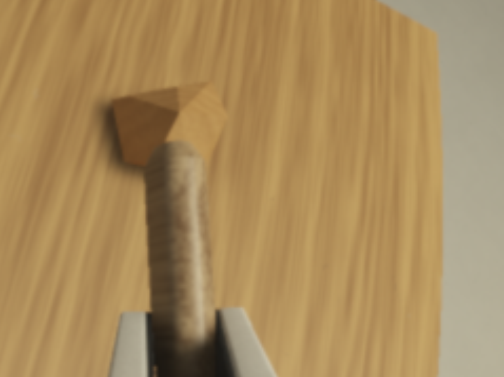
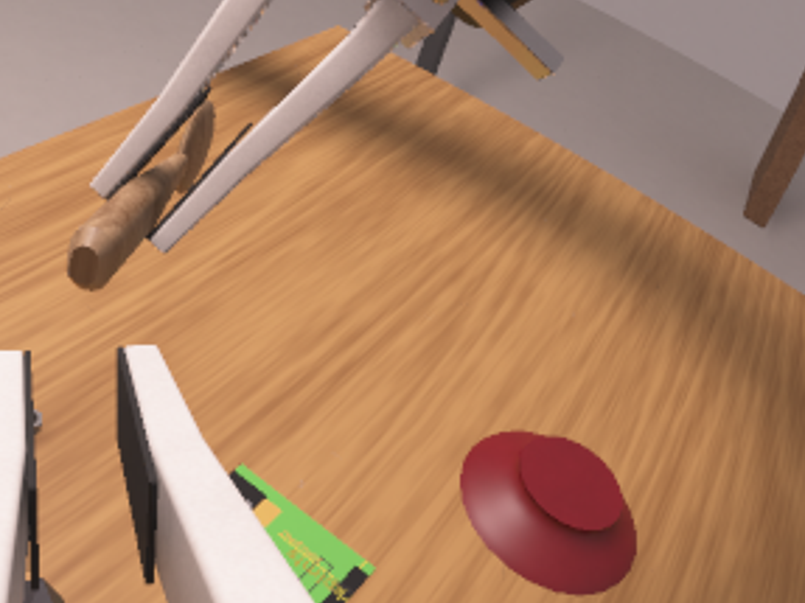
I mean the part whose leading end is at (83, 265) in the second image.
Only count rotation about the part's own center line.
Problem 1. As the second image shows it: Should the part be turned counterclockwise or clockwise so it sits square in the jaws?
clockwise
